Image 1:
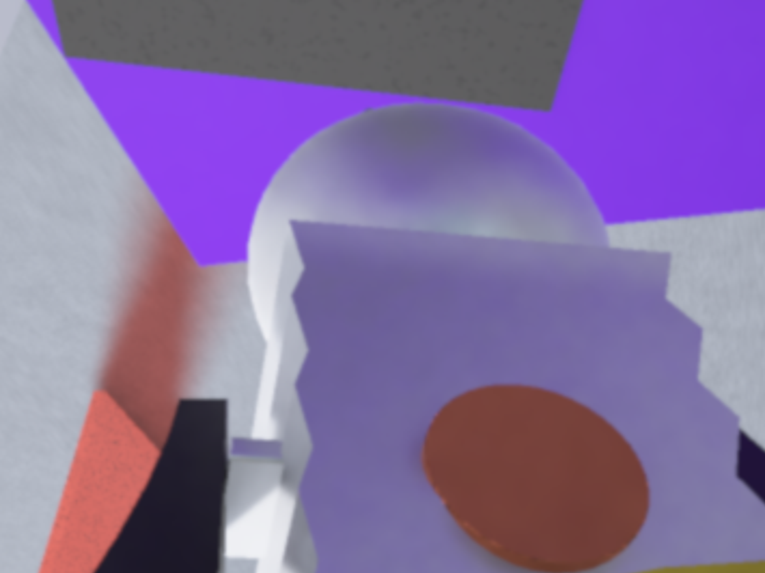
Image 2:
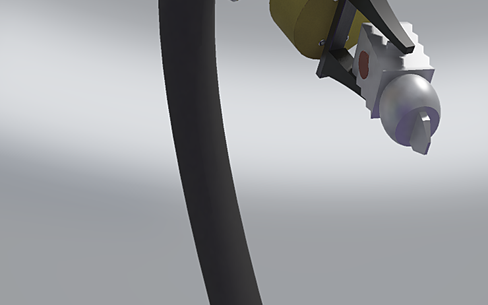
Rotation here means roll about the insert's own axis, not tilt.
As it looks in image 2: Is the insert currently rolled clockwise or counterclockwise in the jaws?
counterclockwise
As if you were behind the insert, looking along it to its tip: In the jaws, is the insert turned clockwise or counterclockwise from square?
clockwise
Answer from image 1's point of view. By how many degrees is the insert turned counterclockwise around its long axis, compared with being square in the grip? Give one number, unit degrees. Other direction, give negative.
-6
